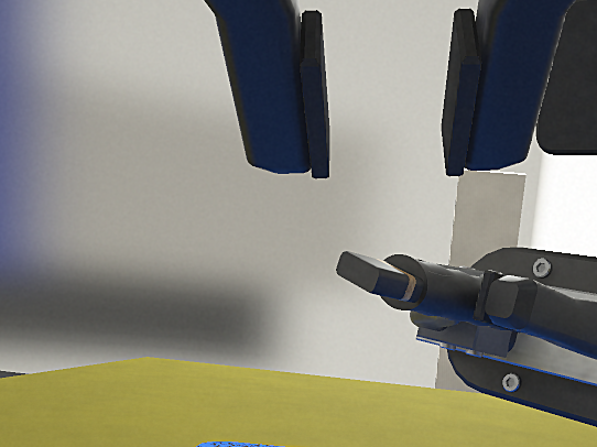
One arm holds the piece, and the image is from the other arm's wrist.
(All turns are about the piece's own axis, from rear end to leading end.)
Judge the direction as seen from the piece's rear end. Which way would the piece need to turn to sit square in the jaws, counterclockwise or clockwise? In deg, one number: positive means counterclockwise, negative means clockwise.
-12
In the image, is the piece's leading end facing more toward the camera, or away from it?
Toward
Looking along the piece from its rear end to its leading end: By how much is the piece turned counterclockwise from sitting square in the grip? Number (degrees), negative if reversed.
+12
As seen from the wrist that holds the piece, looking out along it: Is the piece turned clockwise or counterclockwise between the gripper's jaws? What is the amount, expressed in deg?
12° counterclockwise
